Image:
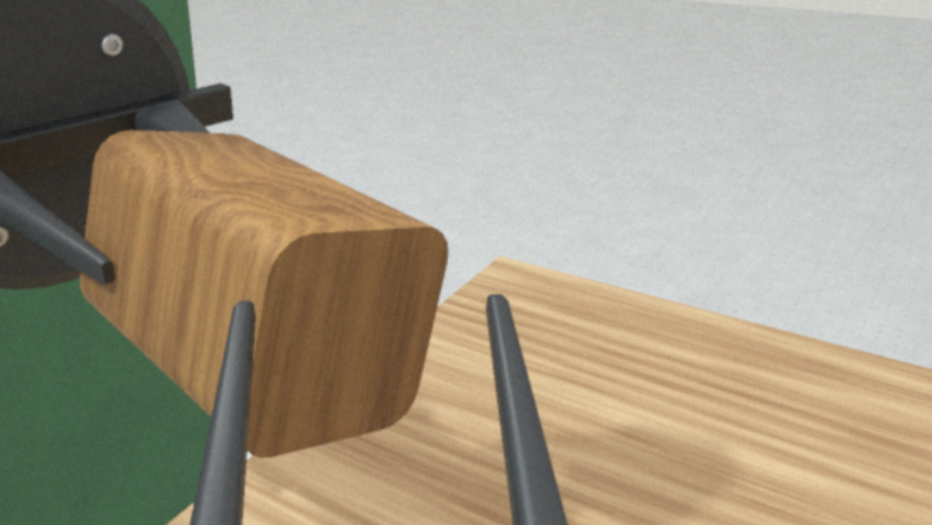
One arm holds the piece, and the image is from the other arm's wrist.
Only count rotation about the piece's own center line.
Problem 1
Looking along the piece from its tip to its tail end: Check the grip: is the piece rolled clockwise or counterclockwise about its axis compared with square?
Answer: Clockwise

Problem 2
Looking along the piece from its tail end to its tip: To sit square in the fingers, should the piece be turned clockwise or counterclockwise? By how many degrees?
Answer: 15° clockwise

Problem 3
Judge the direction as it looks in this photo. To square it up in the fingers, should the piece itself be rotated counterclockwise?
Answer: Yes
